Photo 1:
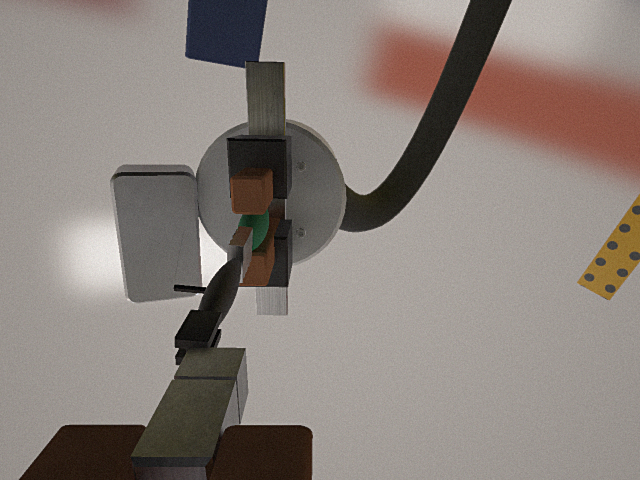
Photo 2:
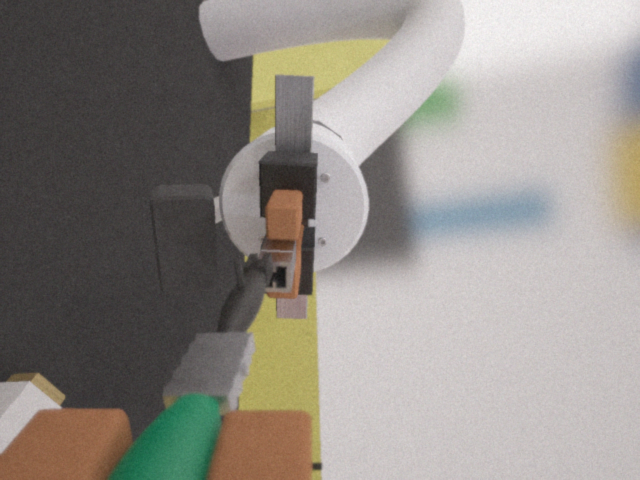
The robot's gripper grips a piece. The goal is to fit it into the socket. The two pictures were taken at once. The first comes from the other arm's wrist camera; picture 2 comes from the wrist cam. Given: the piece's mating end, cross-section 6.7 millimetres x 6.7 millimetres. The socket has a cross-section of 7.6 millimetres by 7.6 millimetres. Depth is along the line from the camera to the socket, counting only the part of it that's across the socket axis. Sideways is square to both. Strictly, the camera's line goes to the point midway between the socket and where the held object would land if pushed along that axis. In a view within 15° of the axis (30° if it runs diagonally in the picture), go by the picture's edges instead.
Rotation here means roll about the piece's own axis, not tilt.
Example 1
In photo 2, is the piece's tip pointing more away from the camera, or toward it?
away
